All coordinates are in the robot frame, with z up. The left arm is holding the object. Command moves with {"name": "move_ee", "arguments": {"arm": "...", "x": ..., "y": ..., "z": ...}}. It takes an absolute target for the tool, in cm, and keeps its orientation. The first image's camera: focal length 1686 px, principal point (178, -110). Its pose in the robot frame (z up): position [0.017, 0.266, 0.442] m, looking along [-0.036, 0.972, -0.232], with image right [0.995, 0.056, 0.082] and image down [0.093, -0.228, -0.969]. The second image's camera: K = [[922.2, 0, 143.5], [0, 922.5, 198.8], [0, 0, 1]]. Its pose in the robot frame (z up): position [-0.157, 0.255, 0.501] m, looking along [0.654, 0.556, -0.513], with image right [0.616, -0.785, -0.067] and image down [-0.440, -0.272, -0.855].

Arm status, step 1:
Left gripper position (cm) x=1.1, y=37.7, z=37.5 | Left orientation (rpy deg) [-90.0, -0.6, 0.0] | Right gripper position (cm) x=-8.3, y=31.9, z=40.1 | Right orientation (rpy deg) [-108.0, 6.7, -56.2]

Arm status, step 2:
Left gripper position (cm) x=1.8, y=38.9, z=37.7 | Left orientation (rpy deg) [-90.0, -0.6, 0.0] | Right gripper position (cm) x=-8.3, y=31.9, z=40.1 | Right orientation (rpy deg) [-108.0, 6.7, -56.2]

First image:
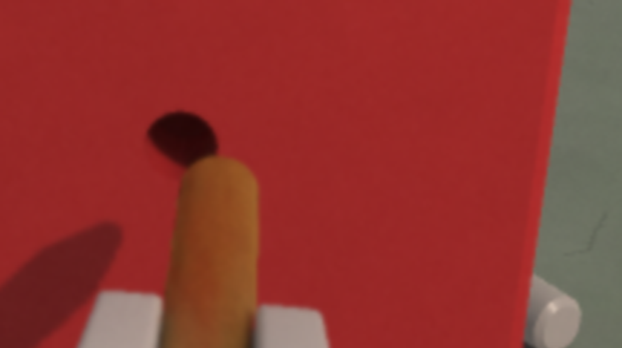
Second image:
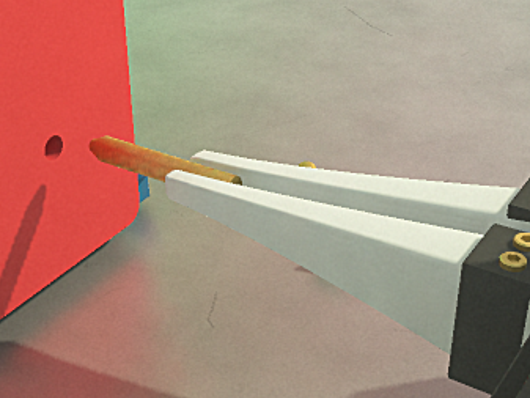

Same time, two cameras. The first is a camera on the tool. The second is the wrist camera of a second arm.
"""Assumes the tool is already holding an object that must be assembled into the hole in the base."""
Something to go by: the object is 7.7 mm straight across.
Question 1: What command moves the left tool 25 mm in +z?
{"name": "move_ee", "arguments": {"arm": "left", "x": 1.8, "y": 38.9, "z": 40.2}}
